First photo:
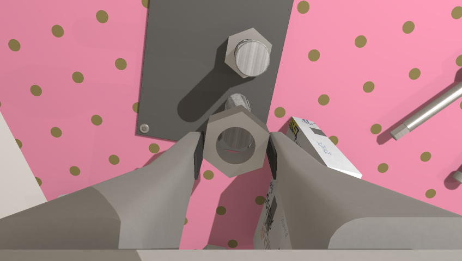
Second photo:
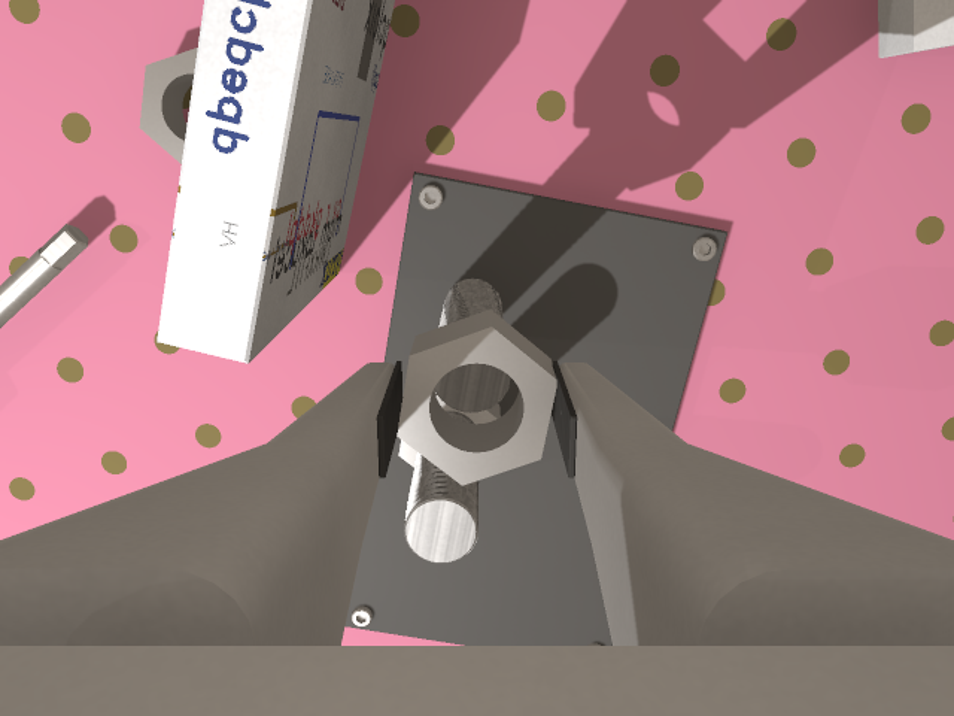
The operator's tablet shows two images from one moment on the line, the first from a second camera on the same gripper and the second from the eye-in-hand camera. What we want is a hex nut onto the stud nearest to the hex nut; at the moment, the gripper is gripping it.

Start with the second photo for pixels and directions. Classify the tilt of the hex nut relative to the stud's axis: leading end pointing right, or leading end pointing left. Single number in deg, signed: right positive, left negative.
0
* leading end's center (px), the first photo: [235, 135]
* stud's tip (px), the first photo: [238, 133]
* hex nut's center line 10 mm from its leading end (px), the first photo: [235, 143]
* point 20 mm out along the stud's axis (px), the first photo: [238, 148]
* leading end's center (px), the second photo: [476, 383]
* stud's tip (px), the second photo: [470, 376]
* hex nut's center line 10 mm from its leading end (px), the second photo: [476, 401]
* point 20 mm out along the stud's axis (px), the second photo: [469, 413]
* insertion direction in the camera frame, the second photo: [0.00, -0.28, 0.96]
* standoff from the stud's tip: 4 mm
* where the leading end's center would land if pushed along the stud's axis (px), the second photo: [476, 377]
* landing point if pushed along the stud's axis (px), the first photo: [235, 133]
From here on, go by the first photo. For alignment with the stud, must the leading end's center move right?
yes
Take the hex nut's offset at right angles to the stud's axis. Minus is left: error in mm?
-1 mm
